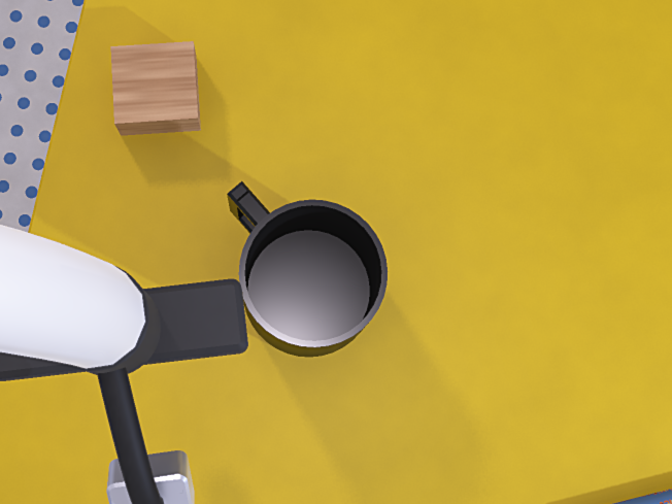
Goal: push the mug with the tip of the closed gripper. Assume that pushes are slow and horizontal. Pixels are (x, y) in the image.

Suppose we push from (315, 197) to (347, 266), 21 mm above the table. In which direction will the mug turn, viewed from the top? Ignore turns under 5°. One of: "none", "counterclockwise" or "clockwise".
clockwise
